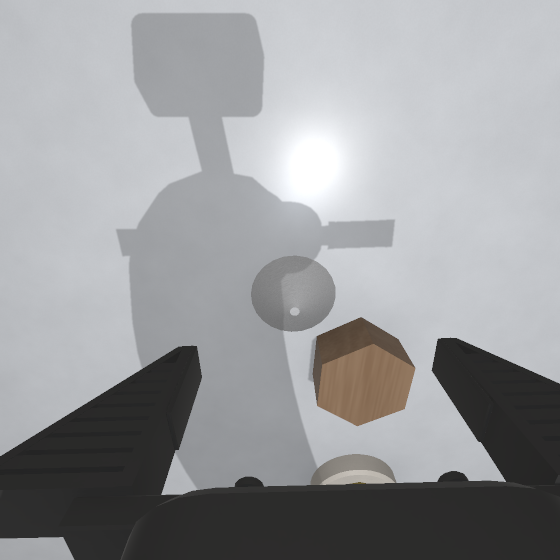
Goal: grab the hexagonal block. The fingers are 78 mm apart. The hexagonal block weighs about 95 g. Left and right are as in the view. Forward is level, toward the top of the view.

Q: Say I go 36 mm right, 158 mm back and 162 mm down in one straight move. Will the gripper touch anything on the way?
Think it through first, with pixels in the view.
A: Path of the gripper's tip: (316, 358) to (328, 387)
Height above the table: 143 mm to -19 mm
After 149 mm, a finger hits the hexagonal block at (378, 387).
Answer: Yes
